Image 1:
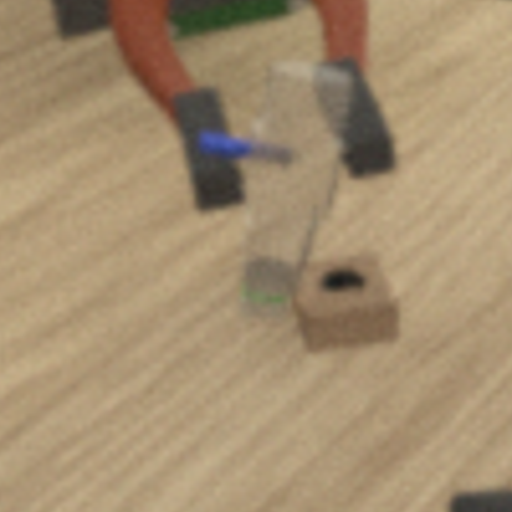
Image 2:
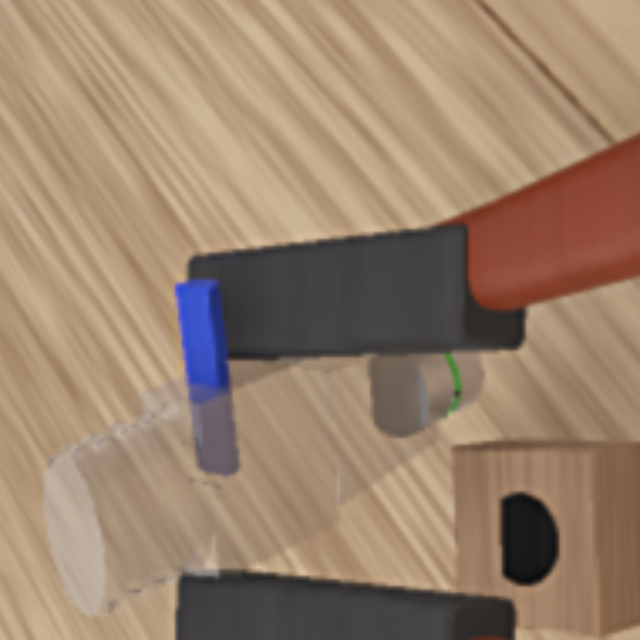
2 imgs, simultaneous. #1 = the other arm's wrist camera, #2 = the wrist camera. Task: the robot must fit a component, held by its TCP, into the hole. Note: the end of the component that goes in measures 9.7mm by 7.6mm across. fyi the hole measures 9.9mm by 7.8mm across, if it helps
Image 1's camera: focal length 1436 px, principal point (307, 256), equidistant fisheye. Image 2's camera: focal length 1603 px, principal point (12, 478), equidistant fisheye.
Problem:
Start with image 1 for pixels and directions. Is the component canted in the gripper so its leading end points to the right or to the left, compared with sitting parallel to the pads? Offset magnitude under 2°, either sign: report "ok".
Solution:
left

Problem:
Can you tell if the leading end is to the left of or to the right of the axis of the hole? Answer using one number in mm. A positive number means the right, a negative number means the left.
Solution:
-17

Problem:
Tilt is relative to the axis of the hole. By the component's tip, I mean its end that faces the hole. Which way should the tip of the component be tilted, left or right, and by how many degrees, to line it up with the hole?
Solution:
Right, 13 degrees

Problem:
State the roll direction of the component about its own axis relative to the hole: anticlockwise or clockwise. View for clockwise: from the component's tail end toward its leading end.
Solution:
clockwise

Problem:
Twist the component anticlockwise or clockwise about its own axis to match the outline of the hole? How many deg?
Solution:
9° anticlockwise

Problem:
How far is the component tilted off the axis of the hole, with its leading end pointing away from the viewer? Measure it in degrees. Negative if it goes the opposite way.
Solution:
-3

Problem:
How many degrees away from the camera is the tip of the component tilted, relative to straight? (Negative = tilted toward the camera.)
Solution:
-3°

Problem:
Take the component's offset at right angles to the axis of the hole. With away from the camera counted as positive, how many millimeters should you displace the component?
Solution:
11 mm
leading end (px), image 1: (261, 311)
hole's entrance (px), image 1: (342, 282)
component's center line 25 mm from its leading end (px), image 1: (284, 203)
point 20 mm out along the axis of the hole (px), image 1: (341, 200)
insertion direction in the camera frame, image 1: [0.03, 0.83, 0.56]
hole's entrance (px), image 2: (522, 539)
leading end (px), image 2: (449, 365)
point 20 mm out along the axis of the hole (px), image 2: (395, 564)
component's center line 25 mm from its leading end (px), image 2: (293, 437)
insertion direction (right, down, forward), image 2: [0.83, -0.10, 0.56]
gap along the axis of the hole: 1 mm
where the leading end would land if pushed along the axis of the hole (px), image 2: (456, 365)
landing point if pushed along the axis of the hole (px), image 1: (261, 316)

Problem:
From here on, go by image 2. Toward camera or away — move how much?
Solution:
6 mm toward the camera.
